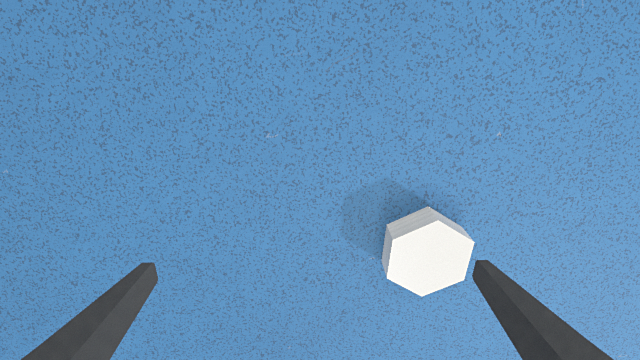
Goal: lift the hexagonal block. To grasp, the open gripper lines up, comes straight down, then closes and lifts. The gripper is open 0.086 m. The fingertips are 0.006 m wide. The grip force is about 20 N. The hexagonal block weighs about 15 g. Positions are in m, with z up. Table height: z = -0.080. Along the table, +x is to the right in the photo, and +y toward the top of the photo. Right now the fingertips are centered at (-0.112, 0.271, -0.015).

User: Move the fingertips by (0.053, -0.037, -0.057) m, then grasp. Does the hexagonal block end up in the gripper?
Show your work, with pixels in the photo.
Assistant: Open fingertips: (337, 254) and (513, 253)
Their height above the table: 0.008 m
Way in: clear.
The fingers overlap it by 0.005 m from their tips.
Width at the pads: 0.037 m
Once gripped, the pads press on it head-on.
Weight: about 15 g
Center of mass: (424, 252), 0.001 m horizontally from the middle of where it's gripped
The pads can hold that.
Answer: Yes.
